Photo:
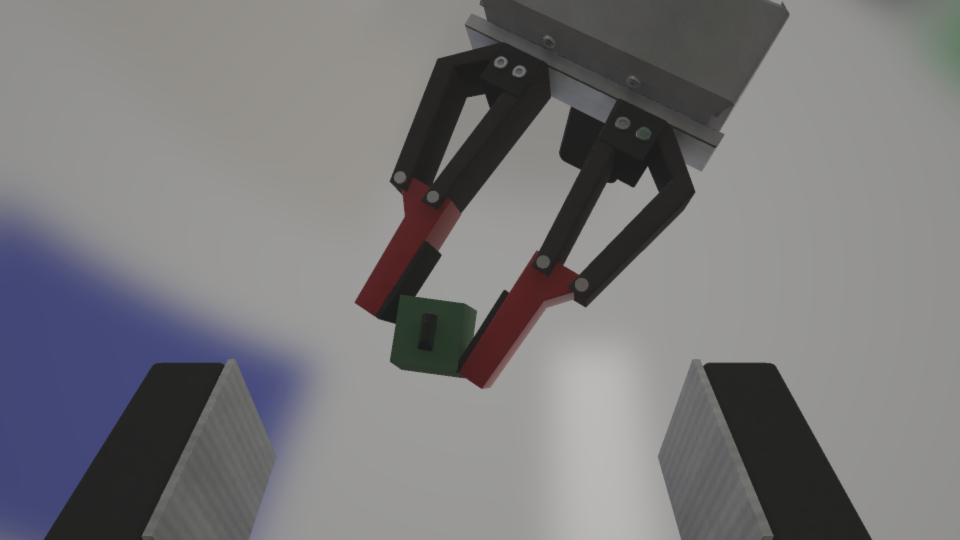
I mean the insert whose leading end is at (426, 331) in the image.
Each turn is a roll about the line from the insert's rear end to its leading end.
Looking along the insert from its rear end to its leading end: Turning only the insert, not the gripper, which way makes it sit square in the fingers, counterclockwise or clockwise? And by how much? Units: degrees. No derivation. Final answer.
26° counterclockwise
